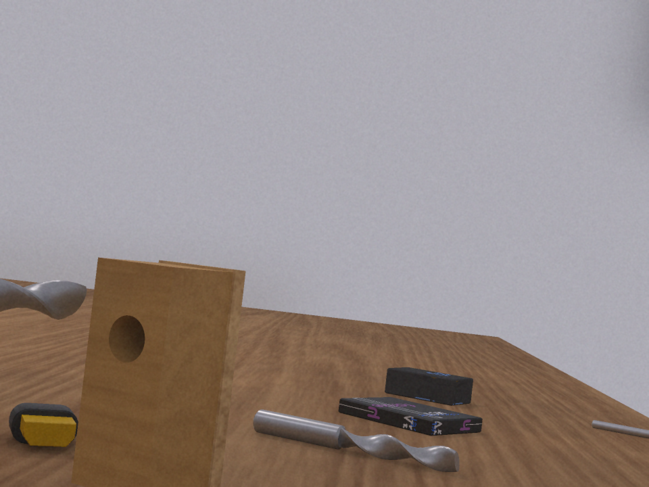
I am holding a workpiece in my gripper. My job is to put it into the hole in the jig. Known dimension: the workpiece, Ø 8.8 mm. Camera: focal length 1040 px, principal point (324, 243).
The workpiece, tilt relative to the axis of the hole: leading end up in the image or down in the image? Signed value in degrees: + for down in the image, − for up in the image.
0

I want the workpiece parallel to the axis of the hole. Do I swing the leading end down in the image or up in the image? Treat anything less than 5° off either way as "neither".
neither

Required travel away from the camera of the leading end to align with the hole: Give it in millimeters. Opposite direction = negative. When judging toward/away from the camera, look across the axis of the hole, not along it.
-13.7

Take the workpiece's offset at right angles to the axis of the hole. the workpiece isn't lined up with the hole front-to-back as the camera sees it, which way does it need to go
forward, toward the camera

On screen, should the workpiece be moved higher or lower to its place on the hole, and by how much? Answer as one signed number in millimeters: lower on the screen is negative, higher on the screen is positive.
-8.4 mm

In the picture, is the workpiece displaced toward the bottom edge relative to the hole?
No

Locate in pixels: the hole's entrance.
(126, 338)

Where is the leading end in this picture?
(75, 300)

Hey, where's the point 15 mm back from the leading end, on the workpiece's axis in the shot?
(26, 298)

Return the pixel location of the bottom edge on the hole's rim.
(125, 362)

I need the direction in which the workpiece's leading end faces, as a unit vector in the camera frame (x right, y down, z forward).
[0.50, 0.07, 0.86]

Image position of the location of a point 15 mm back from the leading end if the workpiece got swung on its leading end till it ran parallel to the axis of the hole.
(26, 298)

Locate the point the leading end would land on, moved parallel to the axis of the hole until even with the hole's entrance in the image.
(82, 301)

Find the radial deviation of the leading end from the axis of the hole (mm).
16.1
